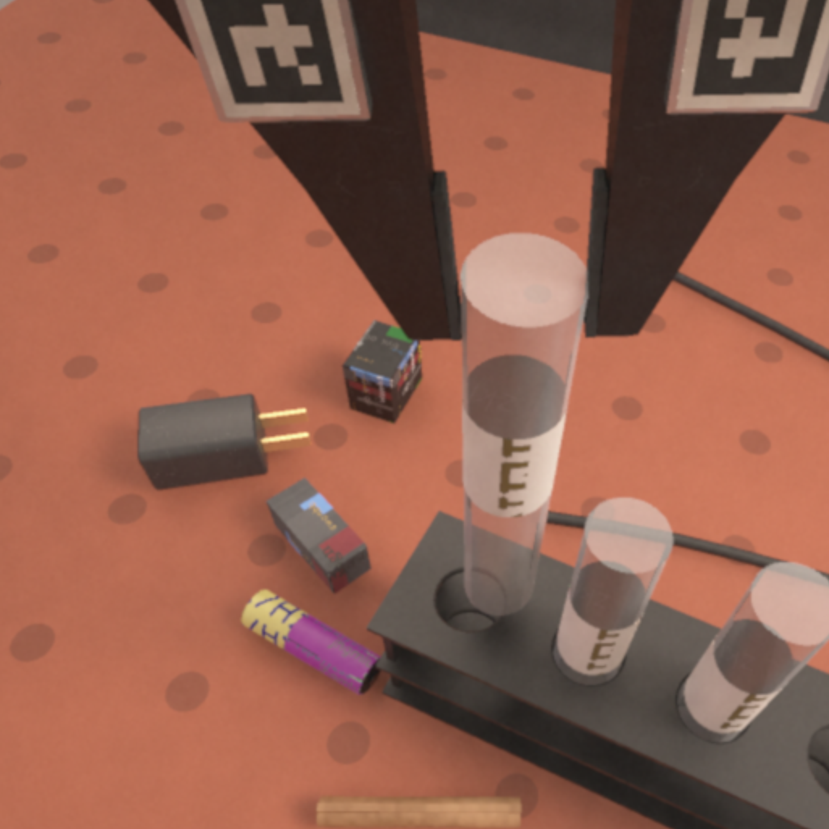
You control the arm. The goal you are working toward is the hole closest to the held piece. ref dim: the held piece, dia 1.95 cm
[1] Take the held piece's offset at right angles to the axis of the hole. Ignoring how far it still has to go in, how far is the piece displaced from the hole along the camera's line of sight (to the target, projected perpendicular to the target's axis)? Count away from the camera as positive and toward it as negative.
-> -1.4 mm
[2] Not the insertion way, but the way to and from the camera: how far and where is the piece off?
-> 1.4 mm too close to the camera
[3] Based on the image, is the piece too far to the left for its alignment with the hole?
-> No
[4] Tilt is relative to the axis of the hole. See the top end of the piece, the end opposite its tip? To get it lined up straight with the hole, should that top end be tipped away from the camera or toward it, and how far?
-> Away from the camera, 4.4 degrees.
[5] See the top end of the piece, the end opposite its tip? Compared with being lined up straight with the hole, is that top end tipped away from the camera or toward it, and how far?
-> Toward the camera, 4.4 degrees.
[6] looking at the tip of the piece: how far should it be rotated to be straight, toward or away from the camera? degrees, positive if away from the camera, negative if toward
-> -4.4°
